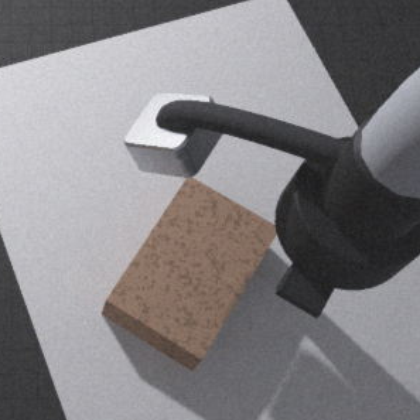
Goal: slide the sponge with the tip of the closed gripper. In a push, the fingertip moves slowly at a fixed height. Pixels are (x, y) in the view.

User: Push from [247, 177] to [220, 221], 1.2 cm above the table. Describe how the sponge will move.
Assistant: It slides along with almost no turn.
